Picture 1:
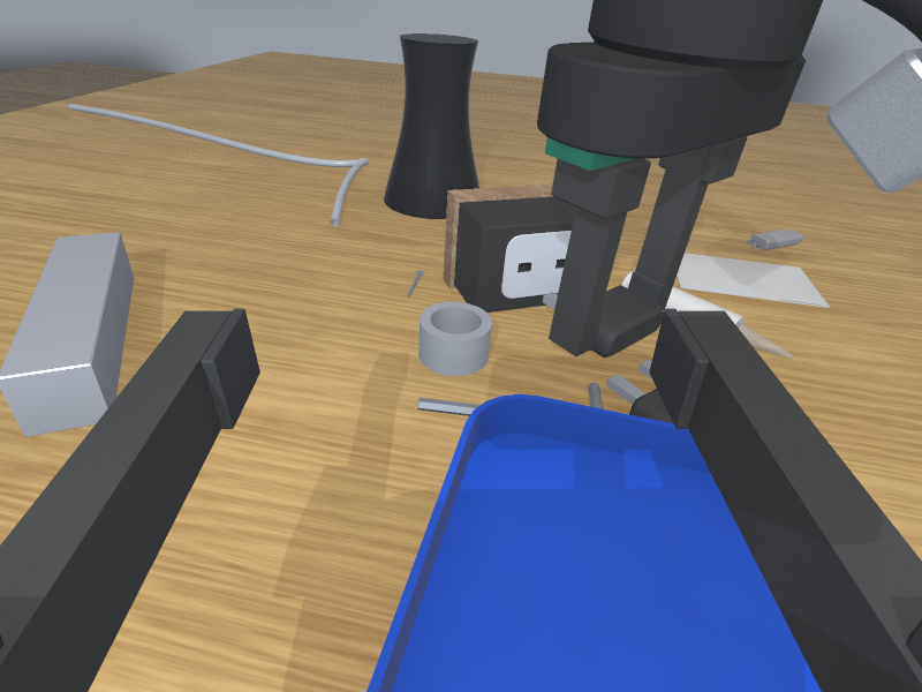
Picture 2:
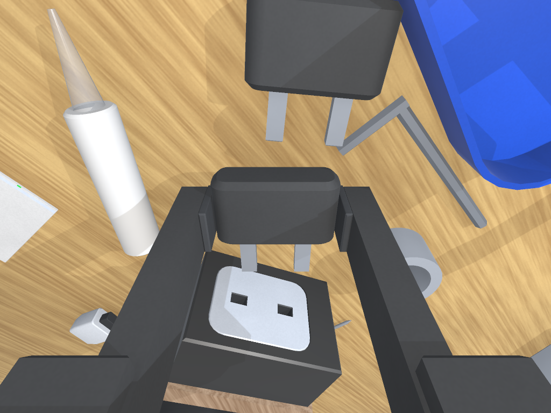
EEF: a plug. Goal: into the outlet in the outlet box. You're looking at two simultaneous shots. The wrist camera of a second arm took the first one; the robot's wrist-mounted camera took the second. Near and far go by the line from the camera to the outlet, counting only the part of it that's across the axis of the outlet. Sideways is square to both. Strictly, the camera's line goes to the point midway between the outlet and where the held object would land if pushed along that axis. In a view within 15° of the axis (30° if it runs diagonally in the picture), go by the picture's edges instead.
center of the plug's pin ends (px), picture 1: x=561, y=290
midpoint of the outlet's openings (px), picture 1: x=543, y=265
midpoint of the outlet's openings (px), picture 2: x=262, y=304
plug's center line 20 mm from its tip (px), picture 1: x=592, y=308
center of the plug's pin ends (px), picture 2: x=275, y=268
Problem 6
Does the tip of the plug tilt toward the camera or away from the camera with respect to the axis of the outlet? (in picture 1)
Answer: toward
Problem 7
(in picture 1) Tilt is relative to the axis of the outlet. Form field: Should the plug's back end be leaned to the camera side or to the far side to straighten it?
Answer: The back end should be leaned 17° to the camera side.
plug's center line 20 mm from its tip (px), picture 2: x=275, y=232
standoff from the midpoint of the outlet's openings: 19.0 mm
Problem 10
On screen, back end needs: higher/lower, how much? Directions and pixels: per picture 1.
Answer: Lower, 13°
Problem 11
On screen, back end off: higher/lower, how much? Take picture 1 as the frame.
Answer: Higher, 13°
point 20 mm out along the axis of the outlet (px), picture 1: x=561, y=282
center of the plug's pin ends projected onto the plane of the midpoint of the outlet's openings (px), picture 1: x=544, y=273
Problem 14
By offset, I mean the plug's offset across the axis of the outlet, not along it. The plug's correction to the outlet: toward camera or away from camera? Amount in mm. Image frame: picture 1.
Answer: Toward camera, 4.2 mm.
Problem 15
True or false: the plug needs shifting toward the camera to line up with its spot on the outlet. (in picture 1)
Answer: True
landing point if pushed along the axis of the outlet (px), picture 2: x=260, y=295
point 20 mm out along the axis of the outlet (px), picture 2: x=279, y=276
